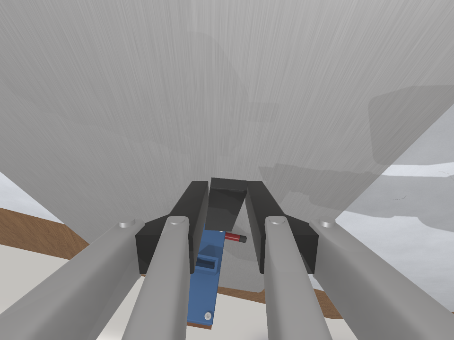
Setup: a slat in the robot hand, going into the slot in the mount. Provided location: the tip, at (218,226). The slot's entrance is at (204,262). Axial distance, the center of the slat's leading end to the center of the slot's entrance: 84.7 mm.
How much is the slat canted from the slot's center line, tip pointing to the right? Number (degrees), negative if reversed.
2
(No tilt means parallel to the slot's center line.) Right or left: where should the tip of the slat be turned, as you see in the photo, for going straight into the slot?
left
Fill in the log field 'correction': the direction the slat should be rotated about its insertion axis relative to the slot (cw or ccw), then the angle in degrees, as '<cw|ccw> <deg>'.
cw 7
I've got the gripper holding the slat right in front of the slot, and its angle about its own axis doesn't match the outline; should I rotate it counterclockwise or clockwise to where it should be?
Rotate it 7° clockwise.
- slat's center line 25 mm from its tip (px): (222,209)
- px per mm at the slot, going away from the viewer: 1.1
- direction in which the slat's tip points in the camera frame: [-0.14, 0.61, 0.78]
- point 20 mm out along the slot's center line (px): (206,256)
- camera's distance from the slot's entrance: 22.9 cm
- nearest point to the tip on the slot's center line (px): (216,228)
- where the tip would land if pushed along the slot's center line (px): (205,260)
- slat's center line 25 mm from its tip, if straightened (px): (224,209)
